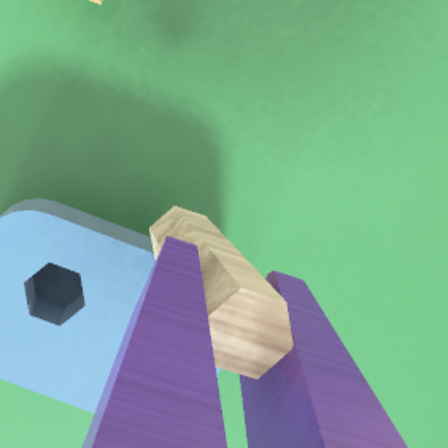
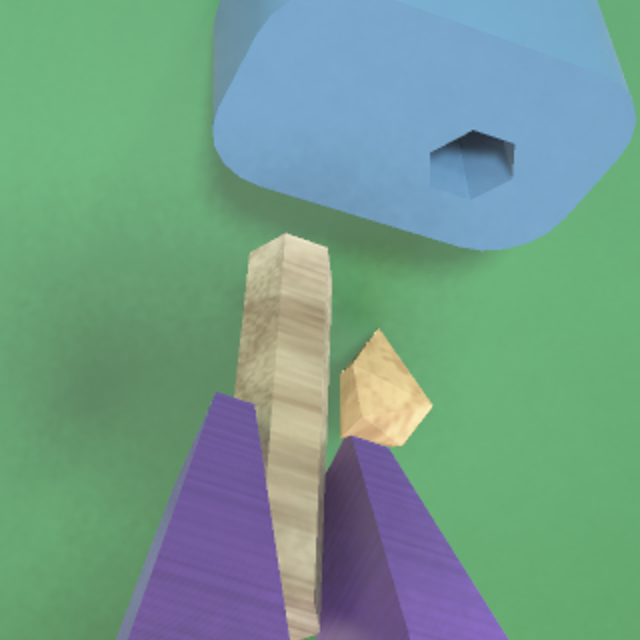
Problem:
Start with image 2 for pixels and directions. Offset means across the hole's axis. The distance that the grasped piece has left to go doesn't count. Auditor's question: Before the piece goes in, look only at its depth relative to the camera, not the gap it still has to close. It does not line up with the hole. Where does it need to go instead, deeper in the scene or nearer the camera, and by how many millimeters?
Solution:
Nearer the camera, 7 mm
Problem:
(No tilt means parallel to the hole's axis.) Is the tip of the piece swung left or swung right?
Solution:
It's swung right.
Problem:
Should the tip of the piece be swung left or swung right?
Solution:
It should be swung left.
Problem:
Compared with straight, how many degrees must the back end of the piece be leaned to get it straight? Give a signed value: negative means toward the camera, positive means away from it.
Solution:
+6°
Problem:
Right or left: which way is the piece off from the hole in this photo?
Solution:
It's off to the left.
